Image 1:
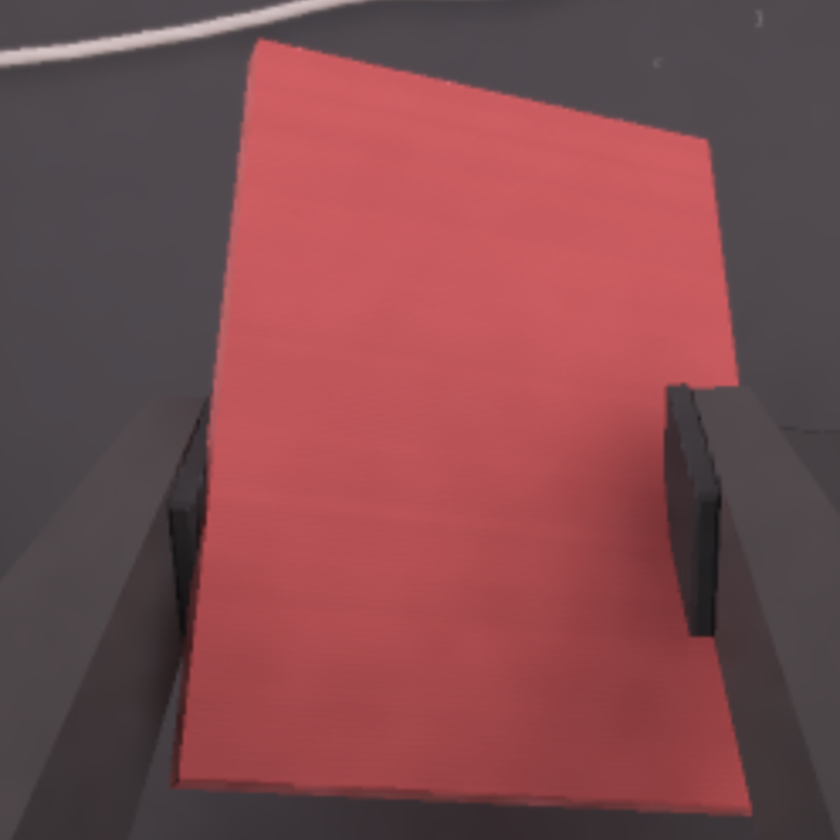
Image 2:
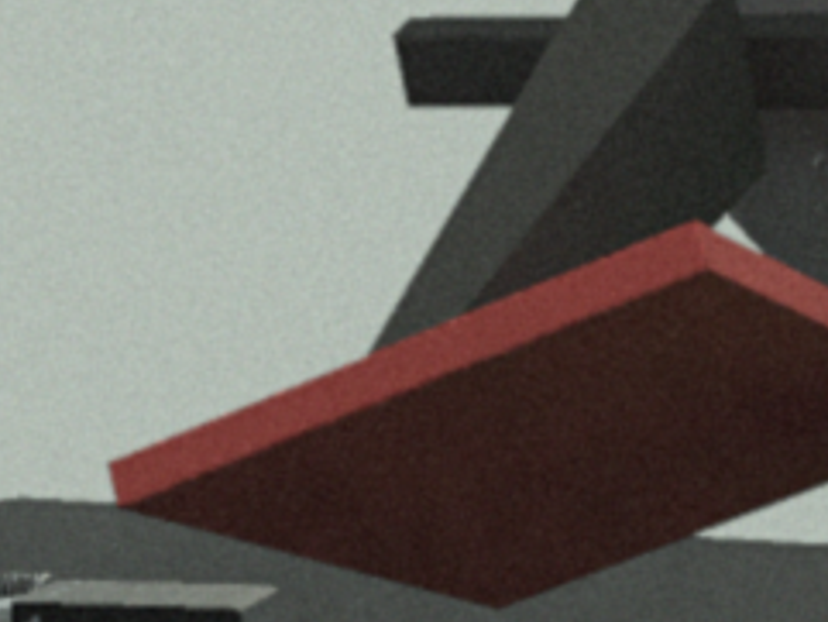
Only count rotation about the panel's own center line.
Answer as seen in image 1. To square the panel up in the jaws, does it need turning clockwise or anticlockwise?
Anticlockwise

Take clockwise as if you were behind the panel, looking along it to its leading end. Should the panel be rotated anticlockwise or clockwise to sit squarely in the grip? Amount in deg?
22° anticlockwise
